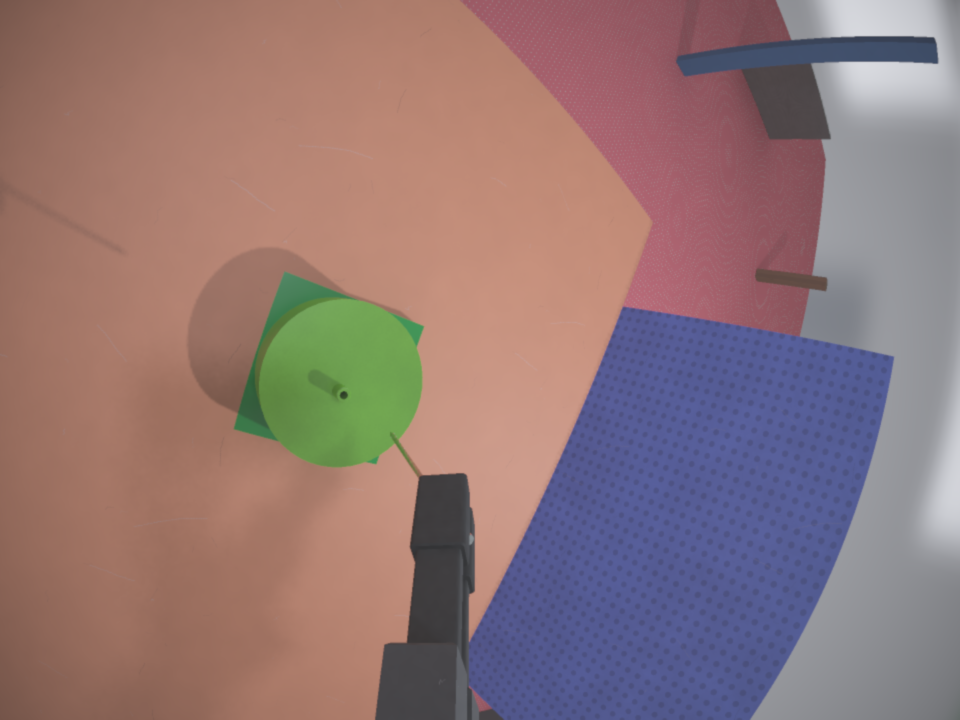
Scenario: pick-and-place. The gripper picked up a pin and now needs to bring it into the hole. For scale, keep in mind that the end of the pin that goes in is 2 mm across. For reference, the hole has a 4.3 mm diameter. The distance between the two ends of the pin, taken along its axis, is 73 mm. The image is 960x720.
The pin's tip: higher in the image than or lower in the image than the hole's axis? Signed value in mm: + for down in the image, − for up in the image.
+4.9

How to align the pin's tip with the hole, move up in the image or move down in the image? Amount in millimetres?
Up, 4.9 mm

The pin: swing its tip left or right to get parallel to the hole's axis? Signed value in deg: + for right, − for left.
-4

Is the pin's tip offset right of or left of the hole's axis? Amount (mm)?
Right, 6.1 mm

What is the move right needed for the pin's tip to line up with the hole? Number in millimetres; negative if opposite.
-6.1

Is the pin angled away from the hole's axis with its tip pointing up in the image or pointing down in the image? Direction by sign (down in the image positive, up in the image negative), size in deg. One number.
-8

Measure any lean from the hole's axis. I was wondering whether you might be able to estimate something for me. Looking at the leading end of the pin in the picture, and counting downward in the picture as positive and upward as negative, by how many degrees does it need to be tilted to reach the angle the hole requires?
+8°
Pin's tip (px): [390, 431]
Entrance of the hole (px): [343, 395]
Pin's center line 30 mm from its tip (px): [414, 468]
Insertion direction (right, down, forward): [-0.53, -0.16, 0.83]
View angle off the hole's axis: 20 degrees
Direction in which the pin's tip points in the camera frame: [-0.46, -0.30, 0.84]
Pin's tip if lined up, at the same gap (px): [375, 422]
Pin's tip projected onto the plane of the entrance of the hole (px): [356, 403]
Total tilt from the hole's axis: 9 degrees
